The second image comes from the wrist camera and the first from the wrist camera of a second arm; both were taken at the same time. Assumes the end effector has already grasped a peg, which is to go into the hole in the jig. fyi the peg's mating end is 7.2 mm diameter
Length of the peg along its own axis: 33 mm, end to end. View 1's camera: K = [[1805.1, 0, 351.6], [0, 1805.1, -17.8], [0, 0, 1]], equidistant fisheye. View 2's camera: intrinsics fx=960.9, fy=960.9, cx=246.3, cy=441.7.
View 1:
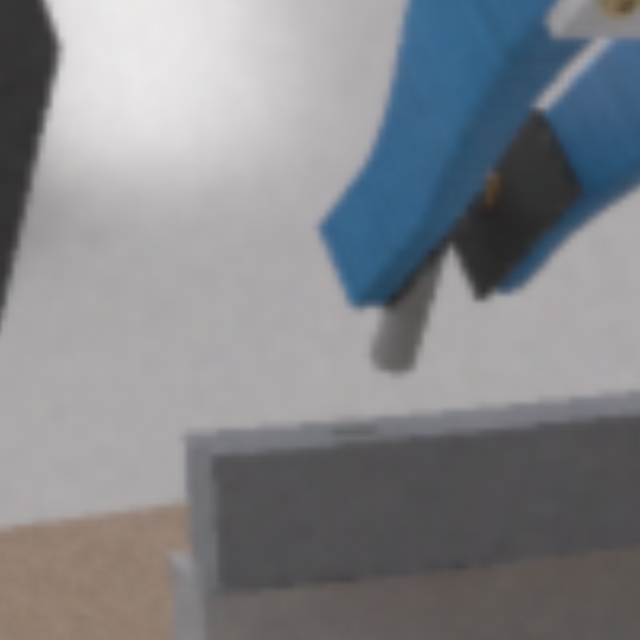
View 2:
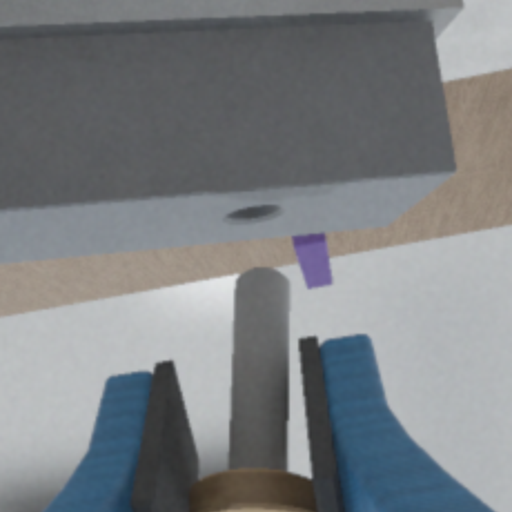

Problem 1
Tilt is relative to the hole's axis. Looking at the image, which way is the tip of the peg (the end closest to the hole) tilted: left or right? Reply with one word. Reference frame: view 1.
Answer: left
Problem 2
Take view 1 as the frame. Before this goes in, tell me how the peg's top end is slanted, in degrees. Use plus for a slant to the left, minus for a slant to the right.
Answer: -18°
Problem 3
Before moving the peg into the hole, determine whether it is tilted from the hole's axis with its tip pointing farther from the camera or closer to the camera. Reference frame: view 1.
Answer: farther
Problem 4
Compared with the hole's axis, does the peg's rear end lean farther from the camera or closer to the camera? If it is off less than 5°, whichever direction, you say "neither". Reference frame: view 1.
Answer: closer
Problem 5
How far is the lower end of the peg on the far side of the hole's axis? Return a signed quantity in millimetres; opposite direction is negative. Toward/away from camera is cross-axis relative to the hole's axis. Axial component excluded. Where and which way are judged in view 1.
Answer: -9.2
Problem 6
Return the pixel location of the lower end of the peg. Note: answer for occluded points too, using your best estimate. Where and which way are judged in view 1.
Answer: (390, 367)
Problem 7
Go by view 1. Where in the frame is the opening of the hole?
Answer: (356, 431)
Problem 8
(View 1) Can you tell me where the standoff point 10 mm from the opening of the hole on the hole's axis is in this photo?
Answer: (353, 369)
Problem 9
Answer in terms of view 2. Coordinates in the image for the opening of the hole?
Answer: (254, 215)
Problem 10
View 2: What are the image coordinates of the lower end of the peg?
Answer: (262, 277)
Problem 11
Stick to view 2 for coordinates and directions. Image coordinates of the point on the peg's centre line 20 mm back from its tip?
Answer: (259, 421)
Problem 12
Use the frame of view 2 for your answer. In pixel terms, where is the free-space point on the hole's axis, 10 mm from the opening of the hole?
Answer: (265, 285)
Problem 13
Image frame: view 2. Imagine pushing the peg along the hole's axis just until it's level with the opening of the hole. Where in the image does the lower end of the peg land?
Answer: (249, 193)
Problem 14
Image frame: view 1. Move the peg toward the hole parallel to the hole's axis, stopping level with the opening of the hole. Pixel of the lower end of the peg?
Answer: (393, 437)
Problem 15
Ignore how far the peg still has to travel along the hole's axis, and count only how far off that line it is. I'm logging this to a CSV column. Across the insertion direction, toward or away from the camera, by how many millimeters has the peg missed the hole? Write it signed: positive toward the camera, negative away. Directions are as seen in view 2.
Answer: 10.8
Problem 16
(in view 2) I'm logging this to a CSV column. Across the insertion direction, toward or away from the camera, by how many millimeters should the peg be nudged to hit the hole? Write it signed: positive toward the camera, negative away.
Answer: -10.8
